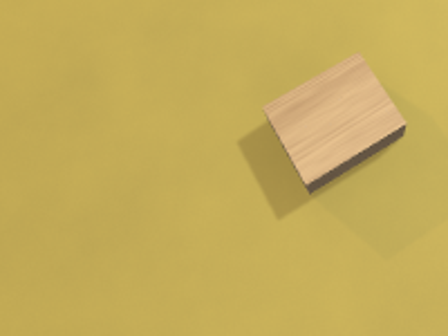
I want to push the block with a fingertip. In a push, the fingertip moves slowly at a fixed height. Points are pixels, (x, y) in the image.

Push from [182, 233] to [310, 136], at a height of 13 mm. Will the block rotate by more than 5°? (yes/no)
no

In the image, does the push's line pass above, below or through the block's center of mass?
Through it

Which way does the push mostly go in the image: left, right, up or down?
right
